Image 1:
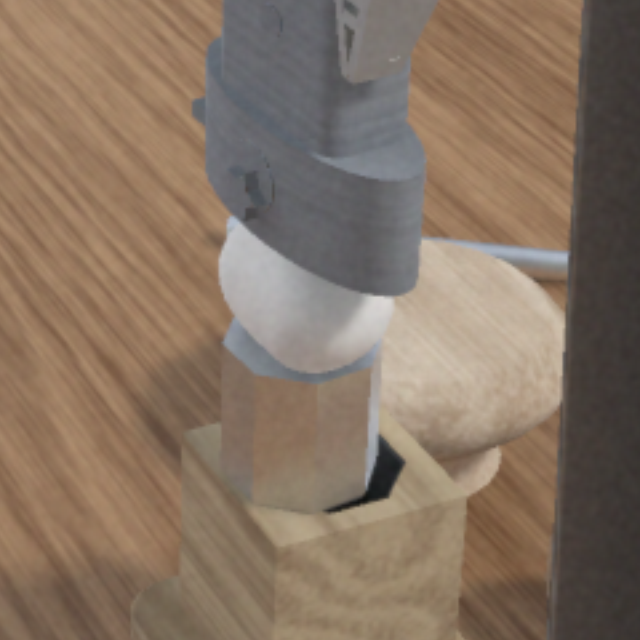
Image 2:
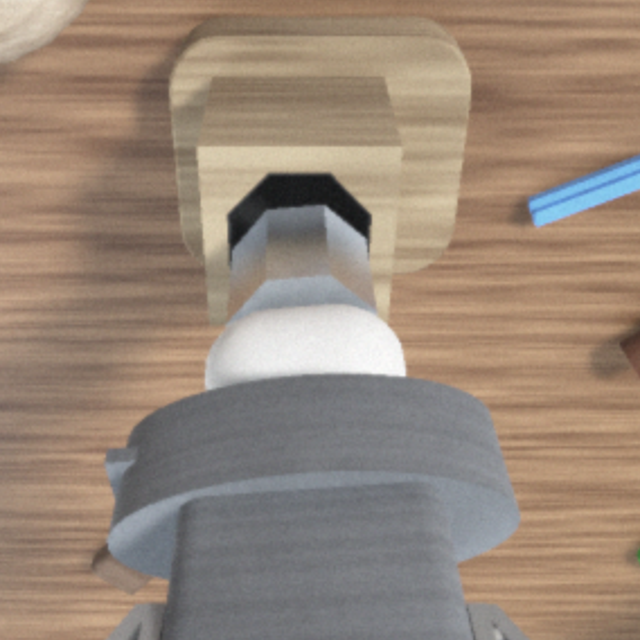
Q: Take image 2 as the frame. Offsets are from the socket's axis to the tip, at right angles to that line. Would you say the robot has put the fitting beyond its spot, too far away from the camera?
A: Yes
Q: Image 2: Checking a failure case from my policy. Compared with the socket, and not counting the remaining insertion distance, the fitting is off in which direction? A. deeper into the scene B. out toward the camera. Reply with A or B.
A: A
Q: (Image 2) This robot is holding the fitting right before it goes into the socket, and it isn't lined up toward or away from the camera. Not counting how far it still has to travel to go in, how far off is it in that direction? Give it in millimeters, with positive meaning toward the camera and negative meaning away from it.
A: -5.0 mm
